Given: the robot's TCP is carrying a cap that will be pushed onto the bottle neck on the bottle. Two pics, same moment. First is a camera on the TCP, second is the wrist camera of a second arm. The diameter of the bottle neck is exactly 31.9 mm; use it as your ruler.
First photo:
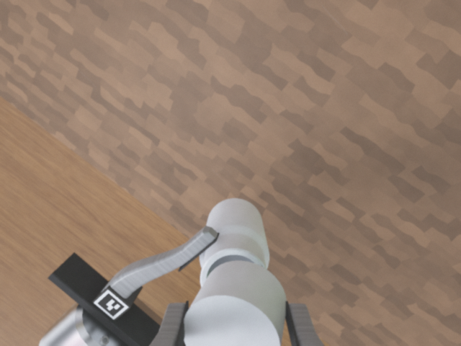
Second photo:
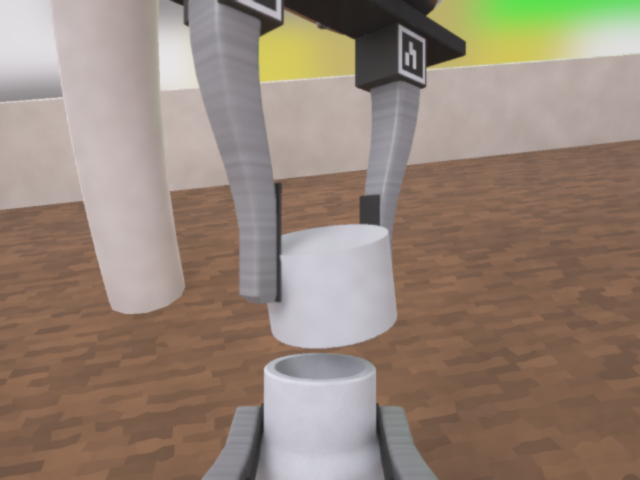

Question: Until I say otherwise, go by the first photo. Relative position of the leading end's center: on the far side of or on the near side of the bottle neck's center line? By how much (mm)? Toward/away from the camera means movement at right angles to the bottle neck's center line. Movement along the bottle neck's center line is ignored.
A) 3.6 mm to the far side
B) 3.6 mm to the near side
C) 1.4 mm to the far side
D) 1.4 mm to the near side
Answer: C
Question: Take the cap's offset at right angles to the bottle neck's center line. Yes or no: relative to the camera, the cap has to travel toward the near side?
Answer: Yes
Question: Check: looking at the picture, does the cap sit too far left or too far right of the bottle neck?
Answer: Too far right
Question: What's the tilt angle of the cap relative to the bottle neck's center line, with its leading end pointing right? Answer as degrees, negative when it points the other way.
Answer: +14
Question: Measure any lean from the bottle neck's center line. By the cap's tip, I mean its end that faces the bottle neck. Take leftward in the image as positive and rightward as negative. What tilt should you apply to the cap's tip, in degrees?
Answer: 14°
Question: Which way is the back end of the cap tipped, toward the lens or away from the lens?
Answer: Away from the lens
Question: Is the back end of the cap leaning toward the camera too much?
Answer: No
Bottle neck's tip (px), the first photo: (234, 280)
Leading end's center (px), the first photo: (244, 298)
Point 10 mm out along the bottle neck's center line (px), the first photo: (233, 292)
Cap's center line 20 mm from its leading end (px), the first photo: (232, 330)
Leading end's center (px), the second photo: (334, 320)
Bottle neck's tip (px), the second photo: (320, 365)
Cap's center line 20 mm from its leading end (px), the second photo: (325, 254)
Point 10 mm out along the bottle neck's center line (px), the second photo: (320, 330)
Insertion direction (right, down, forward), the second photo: [0.00, 1.00, 0.00]
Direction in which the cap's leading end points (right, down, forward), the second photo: [0.13, 0.97, 0.20]
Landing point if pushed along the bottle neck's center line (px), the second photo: (334, 363)
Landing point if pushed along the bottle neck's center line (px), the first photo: (243, 283)
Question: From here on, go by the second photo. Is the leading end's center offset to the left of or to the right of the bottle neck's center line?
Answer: Right
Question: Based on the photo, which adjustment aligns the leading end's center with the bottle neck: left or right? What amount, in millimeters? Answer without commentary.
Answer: Left, 4.1 mm
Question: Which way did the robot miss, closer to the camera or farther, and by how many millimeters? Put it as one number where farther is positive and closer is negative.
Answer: +2.3 mm
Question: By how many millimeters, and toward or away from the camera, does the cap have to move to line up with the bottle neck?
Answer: 2.3 mm toward the camera.
